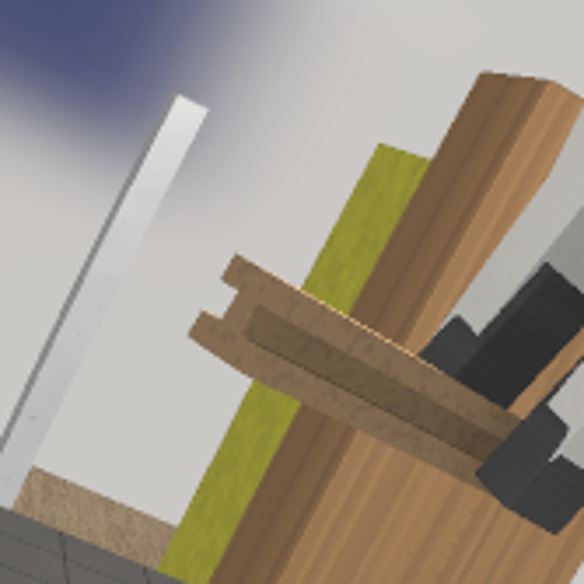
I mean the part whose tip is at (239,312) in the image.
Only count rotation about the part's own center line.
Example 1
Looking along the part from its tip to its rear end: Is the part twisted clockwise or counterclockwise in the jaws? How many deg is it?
Counterclockwise, 12 deg
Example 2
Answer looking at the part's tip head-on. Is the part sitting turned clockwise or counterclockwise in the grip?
Counterclockwise
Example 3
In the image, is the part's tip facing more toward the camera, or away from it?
Toward
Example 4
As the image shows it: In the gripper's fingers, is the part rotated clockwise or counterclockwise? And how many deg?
Counterclockwise, 12 deg
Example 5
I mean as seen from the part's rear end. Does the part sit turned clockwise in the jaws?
Yes
